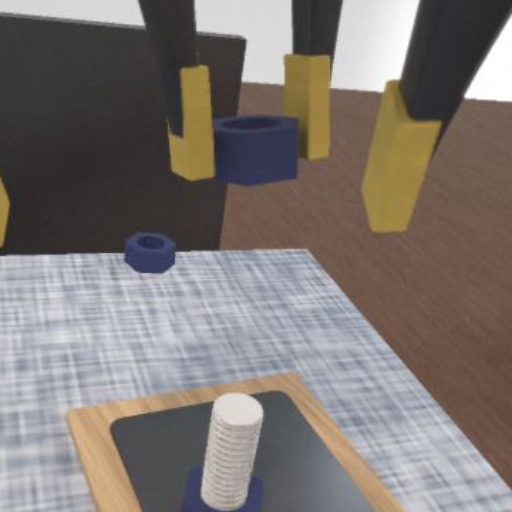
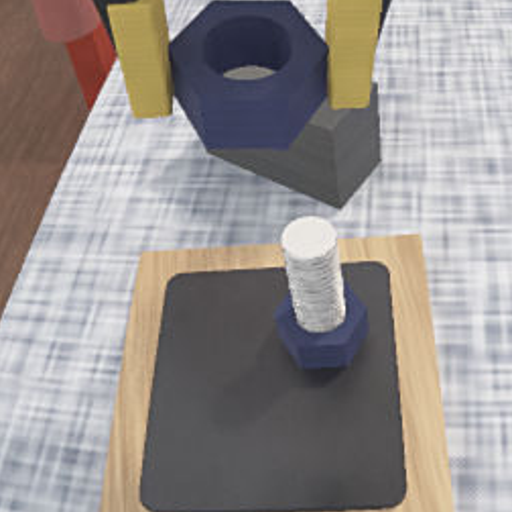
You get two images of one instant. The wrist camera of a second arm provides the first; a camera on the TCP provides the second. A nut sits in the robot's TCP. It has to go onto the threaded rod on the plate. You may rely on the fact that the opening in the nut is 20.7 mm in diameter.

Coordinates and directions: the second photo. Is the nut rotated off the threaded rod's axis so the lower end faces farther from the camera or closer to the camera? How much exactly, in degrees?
farther, 10°
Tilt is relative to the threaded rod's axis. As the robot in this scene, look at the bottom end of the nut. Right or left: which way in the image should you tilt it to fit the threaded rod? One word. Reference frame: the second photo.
right
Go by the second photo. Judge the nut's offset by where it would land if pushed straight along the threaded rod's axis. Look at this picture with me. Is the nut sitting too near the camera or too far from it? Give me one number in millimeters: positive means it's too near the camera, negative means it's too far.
+26 mm
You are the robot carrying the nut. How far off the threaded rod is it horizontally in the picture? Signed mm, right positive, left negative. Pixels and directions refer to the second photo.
-9 mm
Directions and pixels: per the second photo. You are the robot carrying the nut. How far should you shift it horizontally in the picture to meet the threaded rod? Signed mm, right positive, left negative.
+9 mm
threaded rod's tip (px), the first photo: (238, 407)
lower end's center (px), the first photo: (252, 172)
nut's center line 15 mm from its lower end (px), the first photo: (251, 129)
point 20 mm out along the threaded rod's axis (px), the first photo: (245, 365)
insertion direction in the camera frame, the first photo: [-0.15, 0.85, 0.51]
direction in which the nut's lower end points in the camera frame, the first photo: [0.03, 0.90, 0.43]
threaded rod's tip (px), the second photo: (308, 236)
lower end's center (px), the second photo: (250, 97)
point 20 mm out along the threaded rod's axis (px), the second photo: (302, 196)
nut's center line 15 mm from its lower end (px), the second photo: (247, 52)
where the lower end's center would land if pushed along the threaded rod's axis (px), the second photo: (291, 302)
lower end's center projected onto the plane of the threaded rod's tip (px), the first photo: (223, 364)
